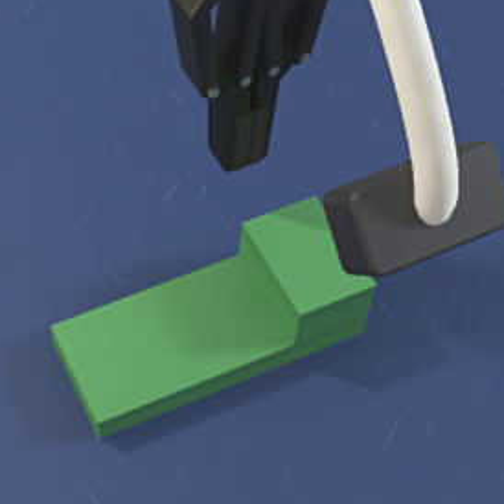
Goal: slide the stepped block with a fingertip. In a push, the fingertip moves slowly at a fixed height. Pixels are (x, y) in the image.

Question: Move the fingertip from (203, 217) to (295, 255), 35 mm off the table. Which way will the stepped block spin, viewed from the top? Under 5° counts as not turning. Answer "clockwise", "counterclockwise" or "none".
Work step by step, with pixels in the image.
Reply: In the image, it goes mostly right.
The center of mass is at (238, 310). Projected to the push's height, it's at (240, 286).
The push's line passes above the center of mass.
Pushing right, above the center of mass, turns it clockwise.
Answer: clockwise
